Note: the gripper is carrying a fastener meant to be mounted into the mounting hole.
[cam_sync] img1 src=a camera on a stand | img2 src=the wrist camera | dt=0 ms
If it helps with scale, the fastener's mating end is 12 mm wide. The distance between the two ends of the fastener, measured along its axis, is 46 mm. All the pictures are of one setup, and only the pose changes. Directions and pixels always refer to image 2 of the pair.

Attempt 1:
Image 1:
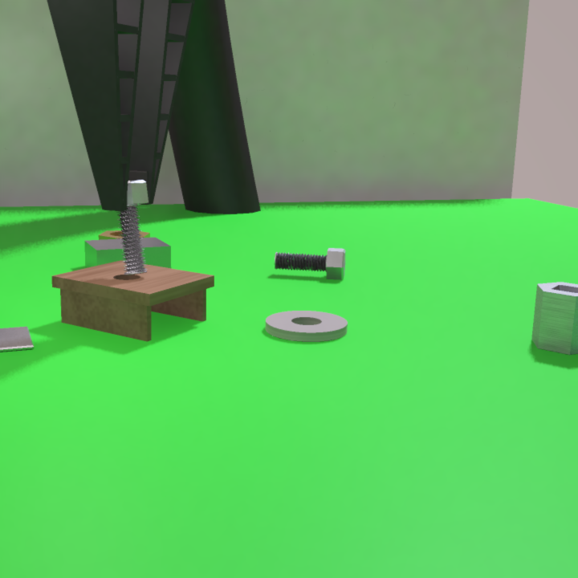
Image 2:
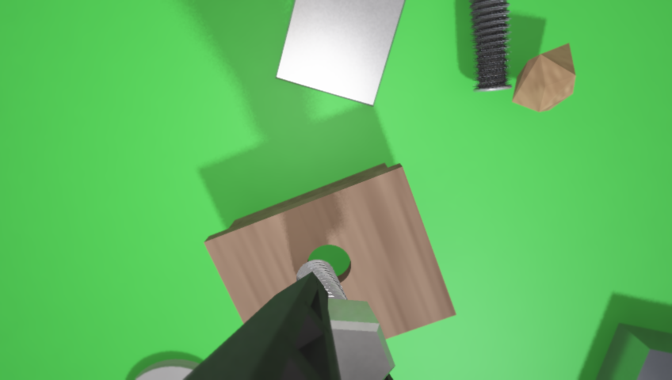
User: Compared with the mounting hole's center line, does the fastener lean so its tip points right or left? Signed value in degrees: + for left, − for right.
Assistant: 11
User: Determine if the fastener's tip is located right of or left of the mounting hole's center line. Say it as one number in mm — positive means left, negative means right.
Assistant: 3.9

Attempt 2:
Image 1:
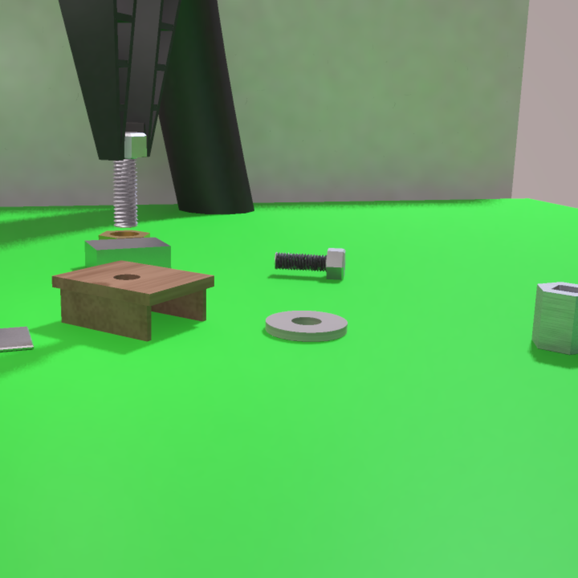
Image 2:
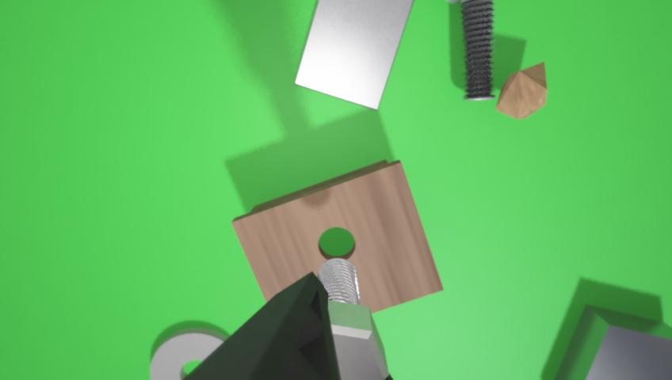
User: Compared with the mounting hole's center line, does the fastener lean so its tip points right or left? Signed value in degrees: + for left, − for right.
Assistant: 0
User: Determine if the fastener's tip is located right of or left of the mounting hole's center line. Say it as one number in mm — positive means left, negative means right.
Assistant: 0.0

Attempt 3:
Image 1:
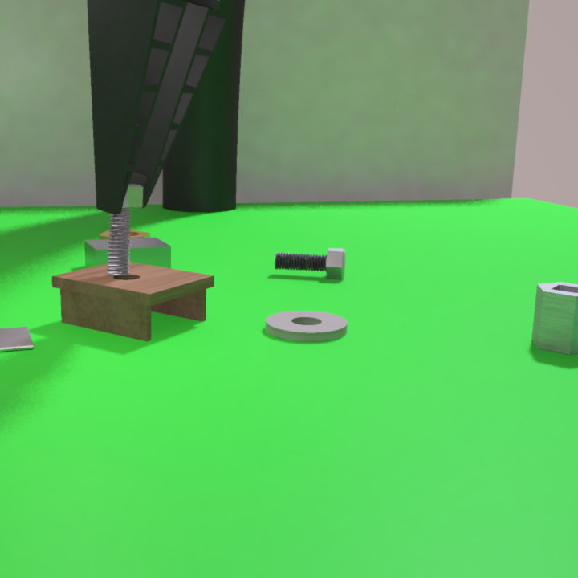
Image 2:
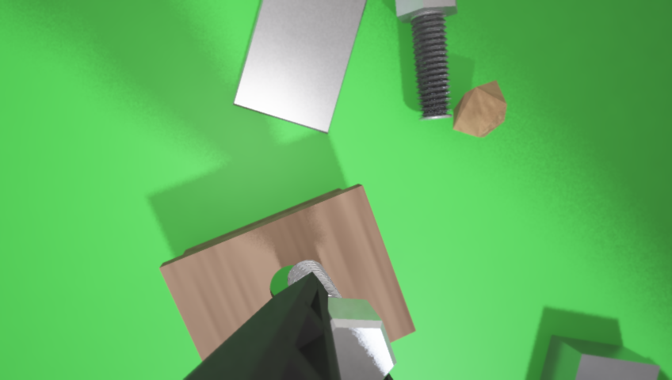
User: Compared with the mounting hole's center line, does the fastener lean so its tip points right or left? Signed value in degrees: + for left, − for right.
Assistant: 2
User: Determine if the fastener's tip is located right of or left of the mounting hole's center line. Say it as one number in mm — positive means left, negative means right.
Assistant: -4.8

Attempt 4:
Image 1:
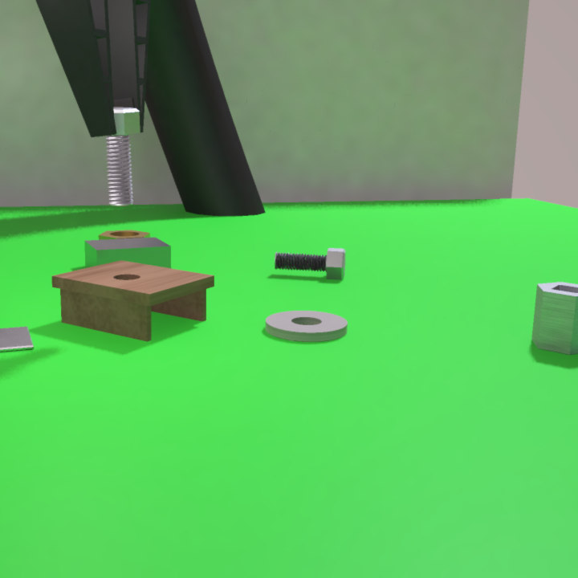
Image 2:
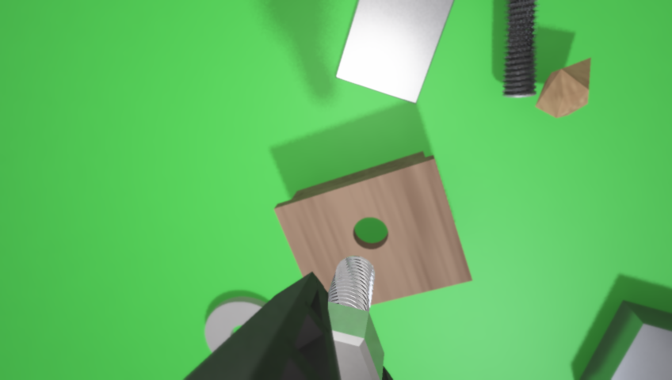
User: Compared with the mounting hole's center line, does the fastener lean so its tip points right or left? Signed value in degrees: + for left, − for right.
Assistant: -2
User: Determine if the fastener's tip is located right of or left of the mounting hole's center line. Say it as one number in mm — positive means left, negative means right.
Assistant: 2.8

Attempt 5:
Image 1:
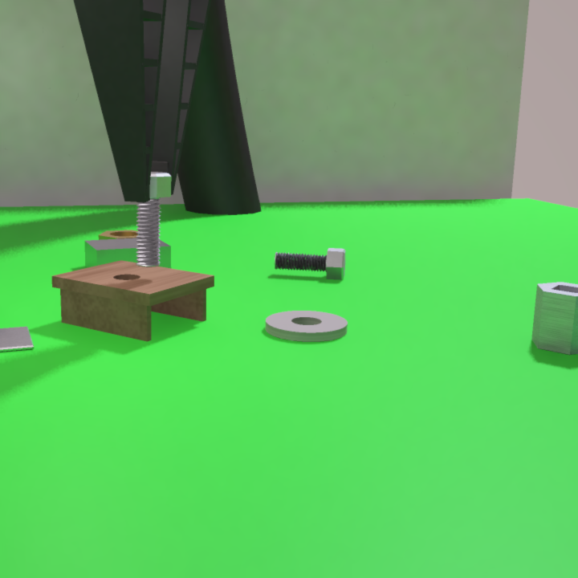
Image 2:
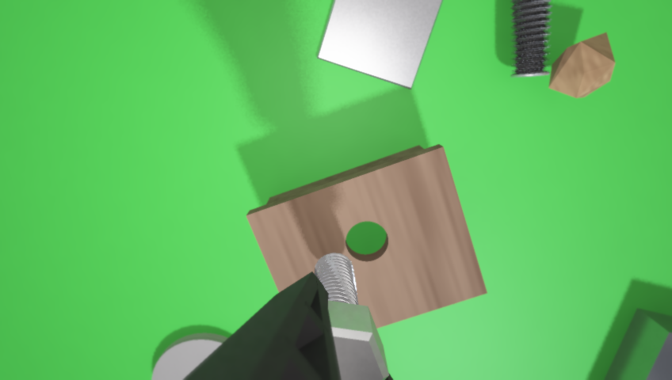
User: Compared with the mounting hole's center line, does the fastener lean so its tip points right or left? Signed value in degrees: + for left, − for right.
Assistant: 1
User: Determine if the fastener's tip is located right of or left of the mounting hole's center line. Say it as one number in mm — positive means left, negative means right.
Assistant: 10.9
